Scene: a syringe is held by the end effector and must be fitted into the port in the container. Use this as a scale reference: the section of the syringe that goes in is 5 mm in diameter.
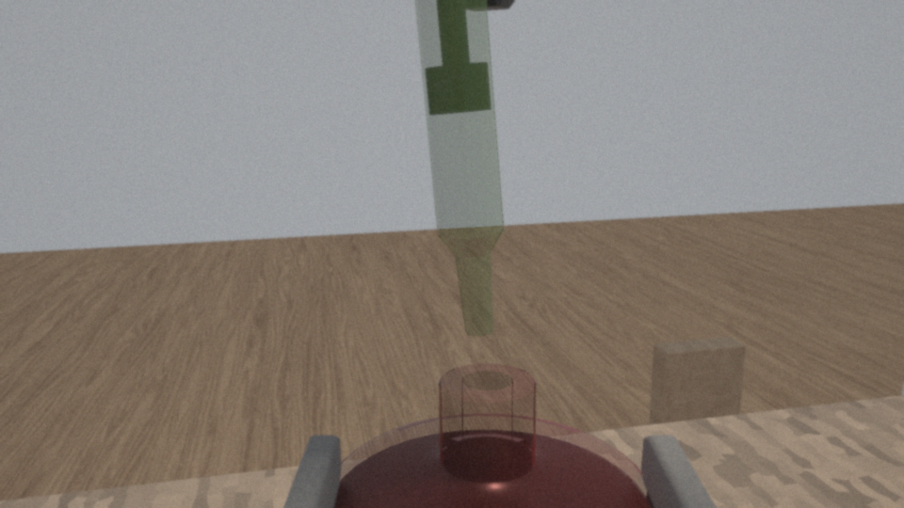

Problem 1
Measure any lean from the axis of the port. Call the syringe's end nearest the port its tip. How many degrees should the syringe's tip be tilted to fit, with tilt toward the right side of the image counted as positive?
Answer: -5°
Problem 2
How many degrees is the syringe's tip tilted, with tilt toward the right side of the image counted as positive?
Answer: 5°
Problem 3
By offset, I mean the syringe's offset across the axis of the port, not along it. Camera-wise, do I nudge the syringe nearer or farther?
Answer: farther
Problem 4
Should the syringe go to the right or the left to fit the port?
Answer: It should go to the right.
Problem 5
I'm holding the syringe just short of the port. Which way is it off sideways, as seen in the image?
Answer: Left.
